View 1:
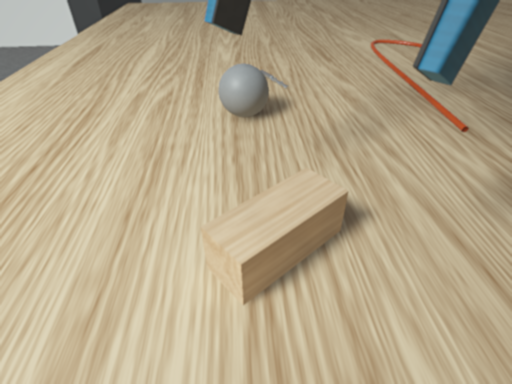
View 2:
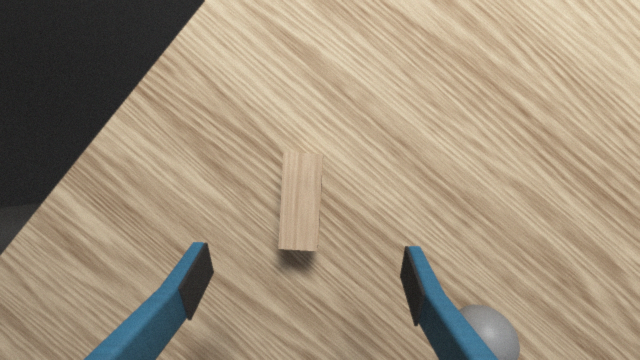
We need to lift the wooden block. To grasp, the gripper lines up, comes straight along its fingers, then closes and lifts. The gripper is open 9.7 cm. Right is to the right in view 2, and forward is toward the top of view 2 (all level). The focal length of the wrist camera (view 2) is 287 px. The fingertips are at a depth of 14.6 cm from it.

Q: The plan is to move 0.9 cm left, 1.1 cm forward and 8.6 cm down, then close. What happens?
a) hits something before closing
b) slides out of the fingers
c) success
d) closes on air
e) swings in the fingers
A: c

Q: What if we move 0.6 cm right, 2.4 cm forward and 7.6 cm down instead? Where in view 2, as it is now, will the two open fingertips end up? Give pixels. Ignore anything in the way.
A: (258, 196) and (384, 198)

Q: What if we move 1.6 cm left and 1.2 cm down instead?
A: (191, 250) and (366, 253)

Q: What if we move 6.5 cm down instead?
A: (246, 230) and (378, 232)
